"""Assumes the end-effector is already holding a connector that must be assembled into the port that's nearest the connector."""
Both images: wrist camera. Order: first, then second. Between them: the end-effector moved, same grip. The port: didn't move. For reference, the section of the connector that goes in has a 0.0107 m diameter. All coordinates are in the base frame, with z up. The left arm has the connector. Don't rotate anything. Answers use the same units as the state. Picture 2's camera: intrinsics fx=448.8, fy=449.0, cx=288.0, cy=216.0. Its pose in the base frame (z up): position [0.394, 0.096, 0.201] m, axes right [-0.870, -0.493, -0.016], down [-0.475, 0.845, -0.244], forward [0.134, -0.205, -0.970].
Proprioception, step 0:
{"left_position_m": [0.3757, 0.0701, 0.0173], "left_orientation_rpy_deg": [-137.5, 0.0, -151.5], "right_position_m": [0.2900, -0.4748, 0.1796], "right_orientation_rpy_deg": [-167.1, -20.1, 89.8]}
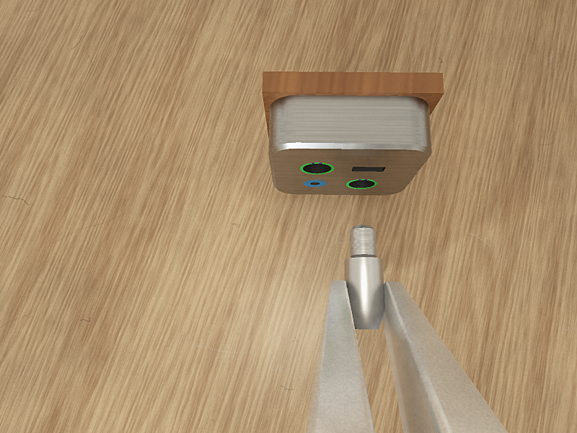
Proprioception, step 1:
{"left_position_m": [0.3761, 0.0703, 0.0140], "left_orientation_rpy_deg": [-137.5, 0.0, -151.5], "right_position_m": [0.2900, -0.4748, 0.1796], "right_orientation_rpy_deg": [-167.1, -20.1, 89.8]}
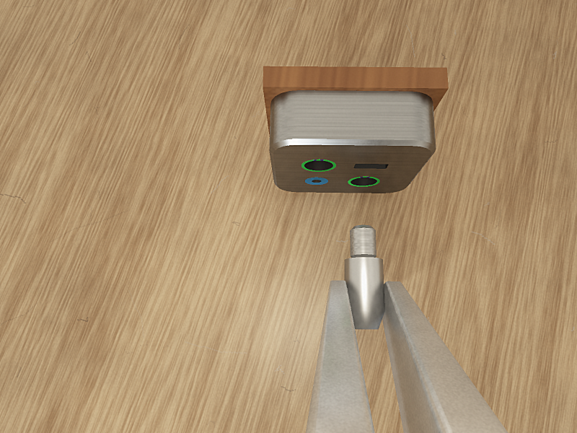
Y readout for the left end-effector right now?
0.0703 m
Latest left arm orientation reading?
[-137.5, 0.0, -151.5]
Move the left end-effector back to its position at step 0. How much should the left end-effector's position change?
[-0.0004, -0.0002, 0.0033]
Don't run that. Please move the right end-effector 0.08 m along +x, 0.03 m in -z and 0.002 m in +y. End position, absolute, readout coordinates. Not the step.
[0.3700, -0.4728, 0.1496]
